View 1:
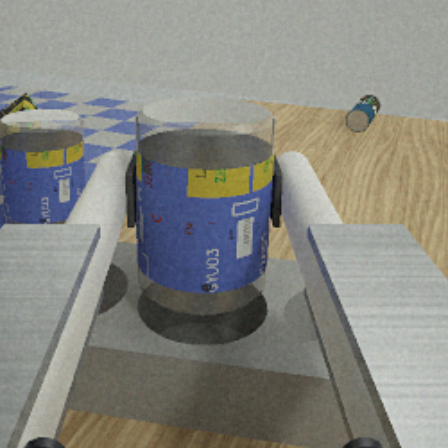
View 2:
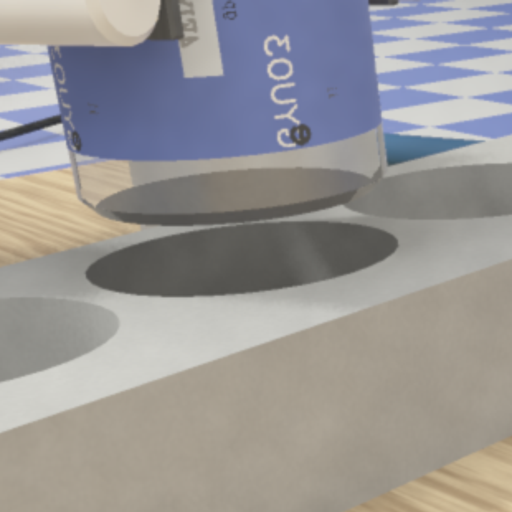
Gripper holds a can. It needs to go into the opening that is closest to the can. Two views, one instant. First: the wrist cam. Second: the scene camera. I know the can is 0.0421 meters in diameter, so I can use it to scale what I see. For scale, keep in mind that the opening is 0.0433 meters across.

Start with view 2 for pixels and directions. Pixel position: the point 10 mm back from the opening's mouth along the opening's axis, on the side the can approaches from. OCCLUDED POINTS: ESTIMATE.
(233, 184)

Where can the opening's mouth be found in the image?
(244, 256)

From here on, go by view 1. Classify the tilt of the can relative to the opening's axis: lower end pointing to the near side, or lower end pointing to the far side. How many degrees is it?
0°

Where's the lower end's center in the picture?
(201, 281)

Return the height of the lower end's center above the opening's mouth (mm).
8.5 mm

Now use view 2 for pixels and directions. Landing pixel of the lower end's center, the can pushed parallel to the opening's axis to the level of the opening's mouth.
(247, 255)

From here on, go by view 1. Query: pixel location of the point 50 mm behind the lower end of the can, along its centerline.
(205, 135)

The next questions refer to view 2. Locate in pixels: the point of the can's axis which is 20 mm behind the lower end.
(213, 44)

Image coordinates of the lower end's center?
(237, 194)

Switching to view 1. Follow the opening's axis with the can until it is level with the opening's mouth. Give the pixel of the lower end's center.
(200, 303)

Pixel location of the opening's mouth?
(202, 303)
